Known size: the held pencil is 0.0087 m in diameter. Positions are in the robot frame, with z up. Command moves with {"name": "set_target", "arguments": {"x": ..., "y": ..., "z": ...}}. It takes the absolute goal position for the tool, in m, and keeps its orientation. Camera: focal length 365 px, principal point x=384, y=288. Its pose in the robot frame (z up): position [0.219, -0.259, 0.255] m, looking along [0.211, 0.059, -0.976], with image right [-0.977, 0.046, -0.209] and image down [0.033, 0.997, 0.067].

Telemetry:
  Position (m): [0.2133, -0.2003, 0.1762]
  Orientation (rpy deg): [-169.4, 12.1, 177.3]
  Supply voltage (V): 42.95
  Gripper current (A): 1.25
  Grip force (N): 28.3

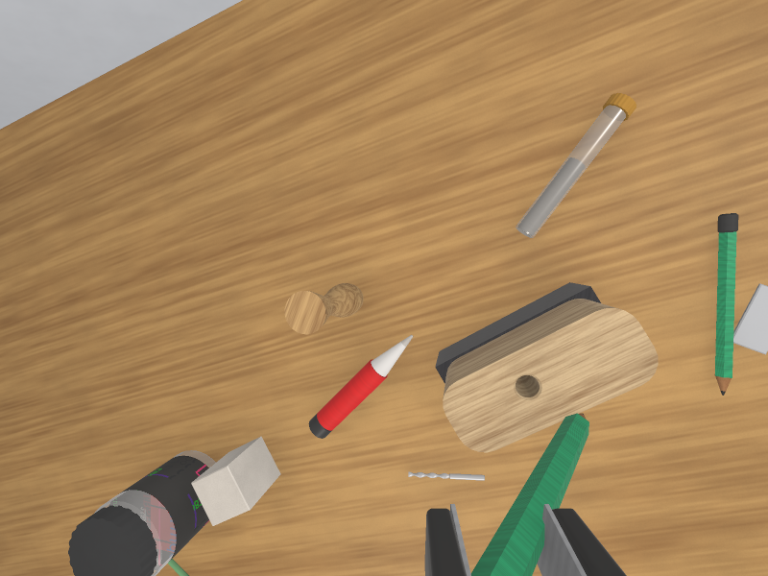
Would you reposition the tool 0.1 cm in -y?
{"name": "set_target", "arguments": {"x": 0.2133, "y": -0.2013, "z": 0.1762}}

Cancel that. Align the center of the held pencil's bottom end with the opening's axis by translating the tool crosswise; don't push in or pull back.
{"name": "set_target", "arguments": {"x": 0.2288, "y": -0.2021, "z": 0.1762}}
